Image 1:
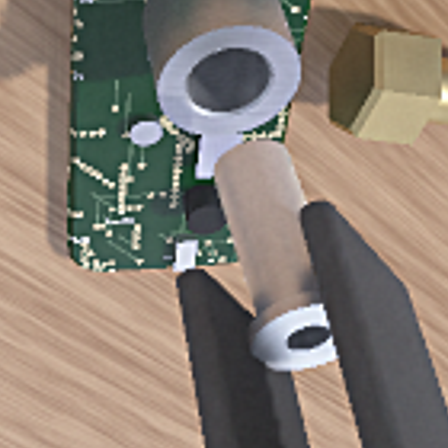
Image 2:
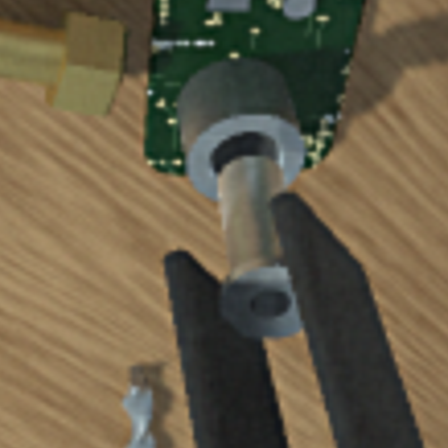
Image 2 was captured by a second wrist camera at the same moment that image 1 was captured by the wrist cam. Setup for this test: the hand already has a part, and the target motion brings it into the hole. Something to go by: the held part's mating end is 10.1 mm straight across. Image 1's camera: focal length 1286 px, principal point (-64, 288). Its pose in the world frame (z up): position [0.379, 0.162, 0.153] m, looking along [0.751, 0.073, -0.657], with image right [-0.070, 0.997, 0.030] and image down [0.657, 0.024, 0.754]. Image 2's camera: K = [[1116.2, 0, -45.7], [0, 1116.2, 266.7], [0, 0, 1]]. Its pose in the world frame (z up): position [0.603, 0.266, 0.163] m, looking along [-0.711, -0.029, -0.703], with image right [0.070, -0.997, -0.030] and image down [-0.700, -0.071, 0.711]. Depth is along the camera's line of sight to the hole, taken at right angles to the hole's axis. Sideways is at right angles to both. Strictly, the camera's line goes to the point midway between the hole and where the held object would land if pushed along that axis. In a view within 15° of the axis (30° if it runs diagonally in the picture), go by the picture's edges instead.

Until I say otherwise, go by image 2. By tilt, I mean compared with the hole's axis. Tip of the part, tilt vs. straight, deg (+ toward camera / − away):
-5°
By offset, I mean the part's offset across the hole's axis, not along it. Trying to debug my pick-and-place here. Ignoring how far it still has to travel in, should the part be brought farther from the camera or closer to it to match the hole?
Farther
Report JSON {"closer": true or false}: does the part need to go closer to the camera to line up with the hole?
{"closer": false}
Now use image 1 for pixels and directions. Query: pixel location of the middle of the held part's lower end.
(250, 165)
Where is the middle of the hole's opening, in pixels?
(228, 83)
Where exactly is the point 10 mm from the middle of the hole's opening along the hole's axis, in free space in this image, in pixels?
(242, 133)
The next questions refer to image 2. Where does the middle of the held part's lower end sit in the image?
(250, 182)
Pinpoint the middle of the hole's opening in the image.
(245, 160)
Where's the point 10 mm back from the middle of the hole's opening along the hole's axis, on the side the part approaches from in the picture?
(255, 201)
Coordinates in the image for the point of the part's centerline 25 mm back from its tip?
(268, 290)
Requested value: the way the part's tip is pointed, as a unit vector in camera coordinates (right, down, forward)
[0.10, -0.65, 0.75]
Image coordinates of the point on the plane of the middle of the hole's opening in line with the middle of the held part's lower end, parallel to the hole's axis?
(240, 137)
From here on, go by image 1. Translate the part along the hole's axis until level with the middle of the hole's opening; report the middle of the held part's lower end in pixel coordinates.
(235, 110)
